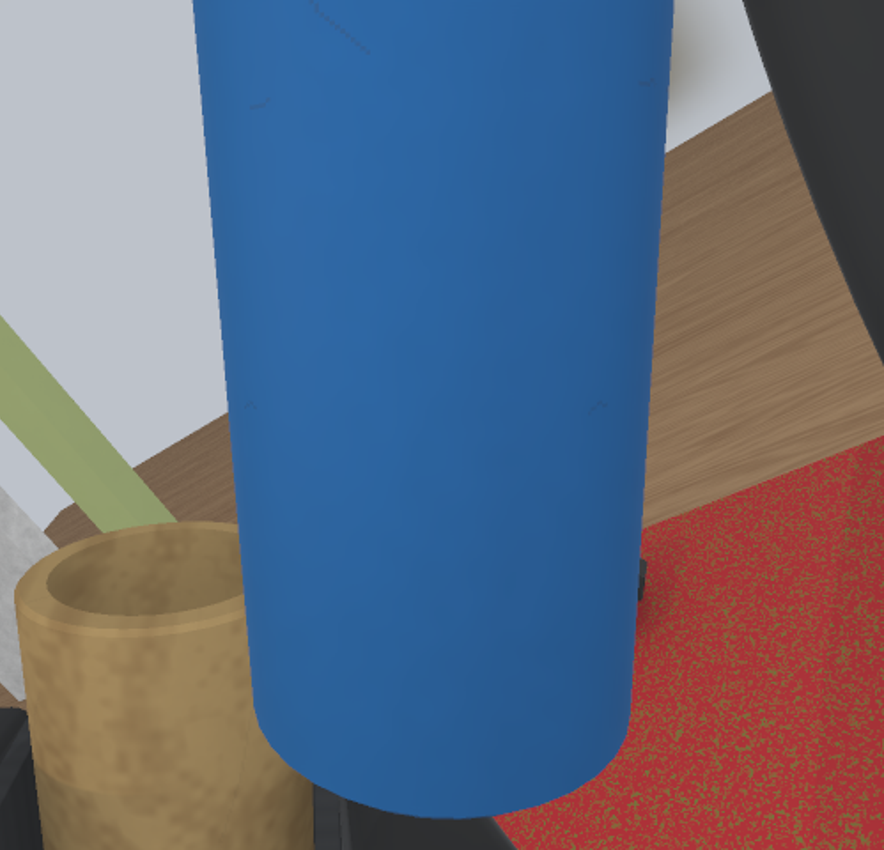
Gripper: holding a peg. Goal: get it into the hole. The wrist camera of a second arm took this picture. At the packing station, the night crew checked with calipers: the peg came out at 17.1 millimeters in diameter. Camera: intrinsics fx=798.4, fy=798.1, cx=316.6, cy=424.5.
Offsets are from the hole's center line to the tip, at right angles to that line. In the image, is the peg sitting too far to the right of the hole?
Yes
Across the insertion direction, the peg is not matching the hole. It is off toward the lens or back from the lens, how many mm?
Toward the lens, 26.5 mm.
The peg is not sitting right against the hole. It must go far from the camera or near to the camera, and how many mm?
Far from the camera, by 26.5 mm.
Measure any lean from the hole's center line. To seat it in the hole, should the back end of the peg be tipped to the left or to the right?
right
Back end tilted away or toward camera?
toward
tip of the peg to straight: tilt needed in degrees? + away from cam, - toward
-4°
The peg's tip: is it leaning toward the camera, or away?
away
